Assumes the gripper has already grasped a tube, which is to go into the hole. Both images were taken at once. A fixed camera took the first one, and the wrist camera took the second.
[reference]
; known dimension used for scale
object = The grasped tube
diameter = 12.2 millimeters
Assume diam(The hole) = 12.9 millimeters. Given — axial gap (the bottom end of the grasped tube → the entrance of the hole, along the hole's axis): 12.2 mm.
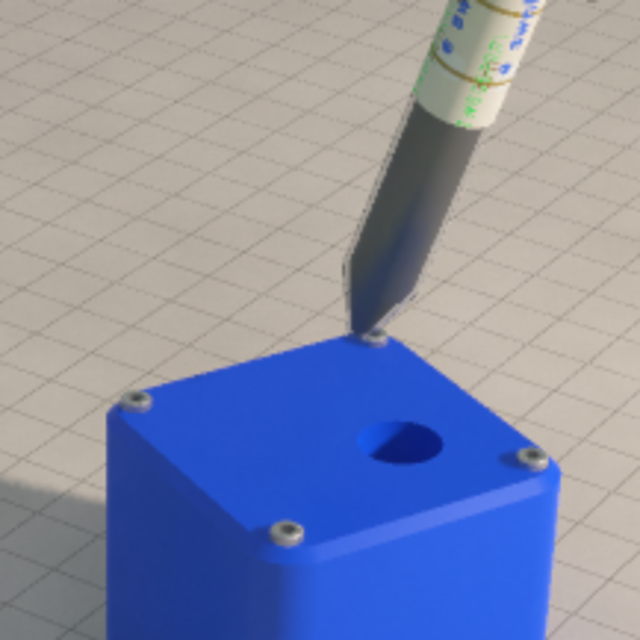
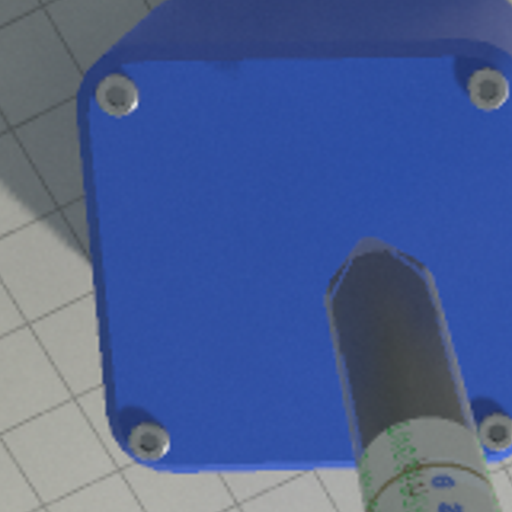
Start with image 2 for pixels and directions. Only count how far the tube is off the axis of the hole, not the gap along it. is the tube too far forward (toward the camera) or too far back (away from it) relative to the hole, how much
too far forward, 12 mm
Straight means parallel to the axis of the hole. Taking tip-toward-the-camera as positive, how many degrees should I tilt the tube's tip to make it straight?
-12 degrees
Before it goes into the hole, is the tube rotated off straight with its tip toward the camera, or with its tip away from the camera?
It's rotated with its tip toward the camera.
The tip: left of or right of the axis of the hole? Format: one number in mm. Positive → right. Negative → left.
-3
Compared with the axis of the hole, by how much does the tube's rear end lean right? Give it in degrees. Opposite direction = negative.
+13
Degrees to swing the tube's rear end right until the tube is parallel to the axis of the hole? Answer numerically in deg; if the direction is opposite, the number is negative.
-13
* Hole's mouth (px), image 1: x=400, y=442
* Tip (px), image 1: x=356, y=334
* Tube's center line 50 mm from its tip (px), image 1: x=473, y=55
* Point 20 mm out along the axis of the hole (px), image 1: x=407, y=323
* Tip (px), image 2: x=369, y=247
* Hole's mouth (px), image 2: x=380, y=321
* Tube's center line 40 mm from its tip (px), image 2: x=418, y=456
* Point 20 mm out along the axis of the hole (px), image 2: x=370, y=376
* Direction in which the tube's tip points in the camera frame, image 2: [-0.23, -0.55, 0.80]
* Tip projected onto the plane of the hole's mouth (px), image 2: x=375, y=220
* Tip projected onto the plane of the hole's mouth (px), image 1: x=353, y=405
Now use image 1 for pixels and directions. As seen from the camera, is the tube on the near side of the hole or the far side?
far
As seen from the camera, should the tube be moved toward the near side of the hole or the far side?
near
